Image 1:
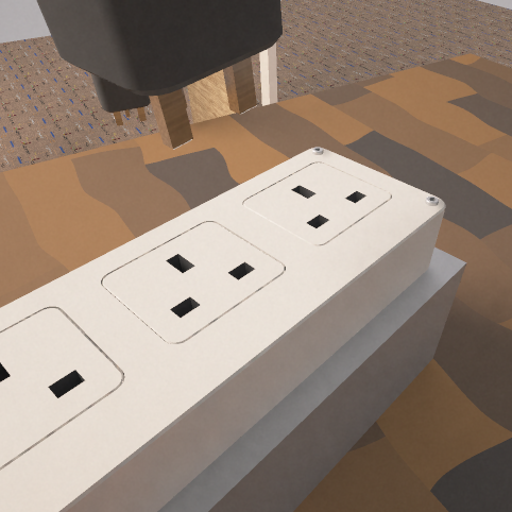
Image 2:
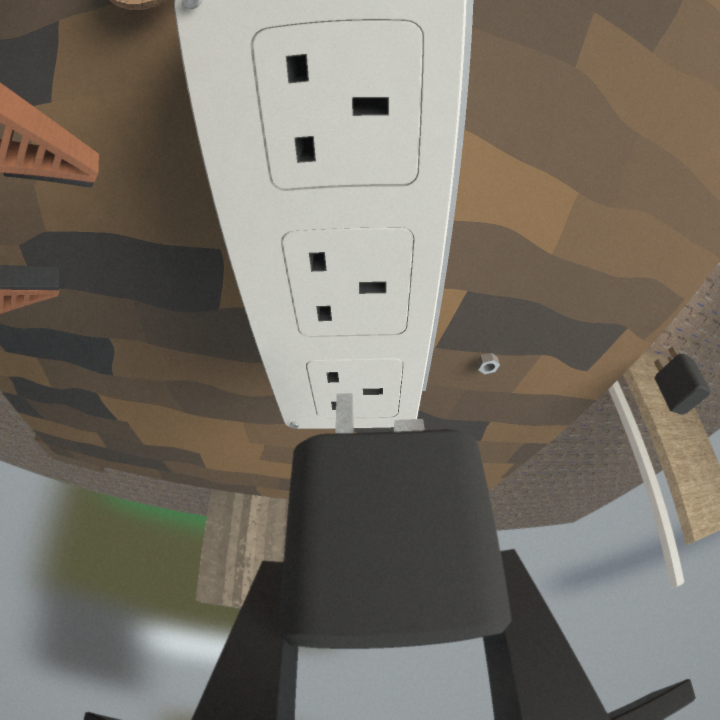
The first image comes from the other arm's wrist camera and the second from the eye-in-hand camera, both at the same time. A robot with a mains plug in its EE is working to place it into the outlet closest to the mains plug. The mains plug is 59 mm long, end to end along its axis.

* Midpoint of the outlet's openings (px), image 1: (195, 273)
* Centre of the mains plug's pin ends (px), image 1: (190, 115)
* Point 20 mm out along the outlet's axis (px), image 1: (183, 220)
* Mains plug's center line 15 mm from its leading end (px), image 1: (175, 55)
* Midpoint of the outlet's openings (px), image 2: (349, 288)
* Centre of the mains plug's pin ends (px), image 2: (381, 423)
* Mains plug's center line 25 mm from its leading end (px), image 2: (386, 506)
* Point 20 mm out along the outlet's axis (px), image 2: (349, 331)
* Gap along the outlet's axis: 43.0 mm
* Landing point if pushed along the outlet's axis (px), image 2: (376, 317)
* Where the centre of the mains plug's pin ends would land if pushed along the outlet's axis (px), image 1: (210, 242)
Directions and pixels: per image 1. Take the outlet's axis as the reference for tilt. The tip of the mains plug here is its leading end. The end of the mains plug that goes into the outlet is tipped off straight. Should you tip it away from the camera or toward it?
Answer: toward
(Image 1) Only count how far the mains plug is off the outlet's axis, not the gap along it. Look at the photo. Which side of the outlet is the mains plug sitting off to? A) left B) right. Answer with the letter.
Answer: B
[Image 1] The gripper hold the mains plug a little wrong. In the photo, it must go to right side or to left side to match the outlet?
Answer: Left side
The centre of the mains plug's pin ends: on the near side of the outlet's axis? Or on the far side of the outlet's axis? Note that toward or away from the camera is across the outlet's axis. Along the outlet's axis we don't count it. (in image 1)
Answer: Far side
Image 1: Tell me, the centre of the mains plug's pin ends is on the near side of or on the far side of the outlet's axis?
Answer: Far side
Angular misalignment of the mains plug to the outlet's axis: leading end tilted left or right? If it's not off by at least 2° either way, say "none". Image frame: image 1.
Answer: Right
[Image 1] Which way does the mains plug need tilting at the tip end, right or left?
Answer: Left
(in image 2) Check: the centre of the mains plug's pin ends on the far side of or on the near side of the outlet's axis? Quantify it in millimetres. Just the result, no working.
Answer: 13.5 mm to the far side
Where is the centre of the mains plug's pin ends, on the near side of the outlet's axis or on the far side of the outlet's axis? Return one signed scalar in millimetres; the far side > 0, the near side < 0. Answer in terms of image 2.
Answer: +13.5
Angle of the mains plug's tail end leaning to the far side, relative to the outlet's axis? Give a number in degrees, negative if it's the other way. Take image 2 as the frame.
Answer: -5
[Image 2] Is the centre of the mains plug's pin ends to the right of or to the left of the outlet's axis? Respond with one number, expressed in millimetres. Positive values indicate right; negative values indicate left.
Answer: +8.7
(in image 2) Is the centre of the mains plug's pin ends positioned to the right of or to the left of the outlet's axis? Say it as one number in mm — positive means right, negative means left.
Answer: +8.7
